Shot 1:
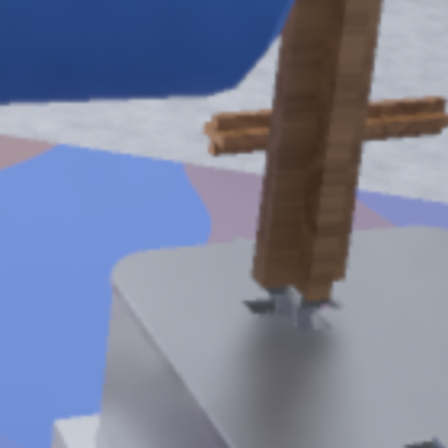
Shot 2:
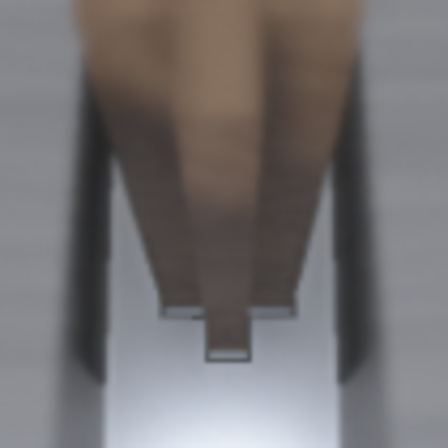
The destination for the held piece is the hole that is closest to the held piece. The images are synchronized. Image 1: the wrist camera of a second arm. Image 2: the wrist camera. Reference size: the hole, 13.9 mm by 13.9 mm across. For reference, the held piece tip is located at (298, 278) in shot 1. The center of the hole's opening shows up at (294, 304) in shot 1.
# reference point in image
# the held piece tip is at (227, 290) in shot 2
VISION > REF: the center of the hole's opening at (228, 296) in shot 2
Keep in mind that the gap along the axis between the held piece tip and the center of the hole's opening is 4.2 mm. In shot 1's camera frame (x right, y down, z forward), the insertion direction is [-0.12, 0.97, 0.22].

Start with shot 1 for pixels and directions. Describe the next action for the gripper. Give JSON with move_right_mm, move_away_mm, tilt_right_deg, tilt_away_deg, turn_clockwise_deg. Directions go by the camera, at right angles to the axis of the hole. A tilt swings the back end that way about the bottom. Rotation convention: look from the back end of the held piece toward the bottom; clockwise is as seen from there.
{"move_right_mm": 0.0, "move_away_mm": 0.0, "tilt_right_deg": 0, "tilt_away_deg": 0, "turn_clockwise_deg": 0}
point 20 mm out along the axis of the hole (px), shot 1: (311, 178)
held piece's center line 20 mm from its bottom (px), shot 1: (314, 151)
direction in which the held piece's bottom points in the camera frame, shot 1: [-0.12, 0.97, 0.22]
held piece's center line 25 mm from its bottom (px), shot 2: (226, 247)
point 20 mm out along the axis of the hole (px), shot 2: (228, 265)
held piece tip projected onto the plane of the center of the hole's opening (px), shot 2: (227, 296)
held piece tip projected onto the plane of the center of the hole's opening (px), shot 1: (294, 304)
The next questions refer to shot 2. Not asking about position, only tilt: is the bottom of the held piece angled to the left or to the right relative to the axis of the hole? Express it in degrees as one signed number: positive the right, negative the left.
0
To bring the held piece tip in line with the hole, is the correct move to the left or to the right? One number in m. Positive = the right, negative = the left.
0.0000
